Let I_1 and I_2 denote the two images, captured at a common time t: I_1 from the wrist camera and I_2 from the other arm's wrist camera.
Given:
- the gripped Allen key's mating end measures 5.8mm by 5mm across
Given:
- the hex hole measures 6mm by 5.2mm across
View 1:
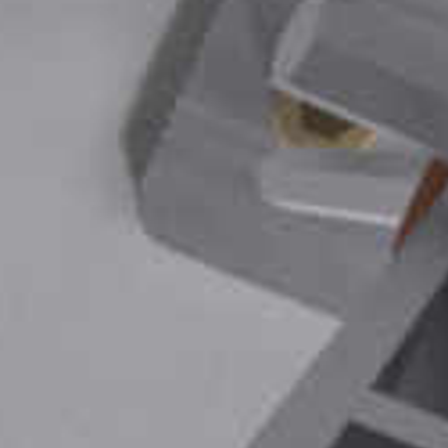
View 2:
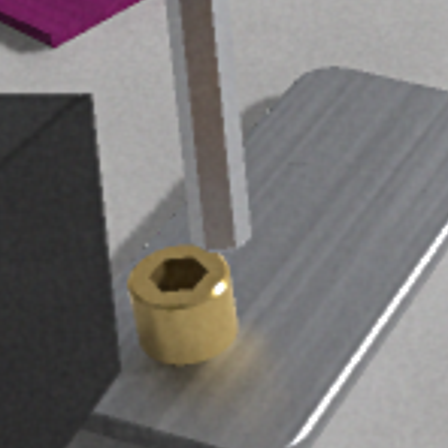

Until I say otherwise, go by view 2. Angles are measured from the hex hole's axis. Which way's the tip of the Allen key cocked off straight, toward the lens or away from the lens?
Toward
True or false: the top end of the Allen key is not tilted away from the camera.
False
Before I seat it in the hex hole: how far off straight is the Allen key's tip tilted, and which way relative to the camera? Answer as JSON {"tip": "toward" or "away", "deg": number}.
{"tip": "toward", "deg": 18}
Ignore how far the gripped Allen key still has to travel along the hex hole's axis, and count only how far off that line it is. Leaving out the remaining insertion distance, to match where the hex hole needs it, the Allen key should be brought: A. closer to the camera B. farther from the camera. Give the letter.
B
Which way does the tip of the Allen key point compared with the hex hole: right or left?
Left
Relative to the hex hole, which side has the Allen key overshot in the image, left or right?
Right
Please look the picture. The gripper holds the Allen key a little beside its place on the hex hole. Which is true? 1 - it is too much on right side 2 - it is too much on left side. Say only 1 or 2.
1
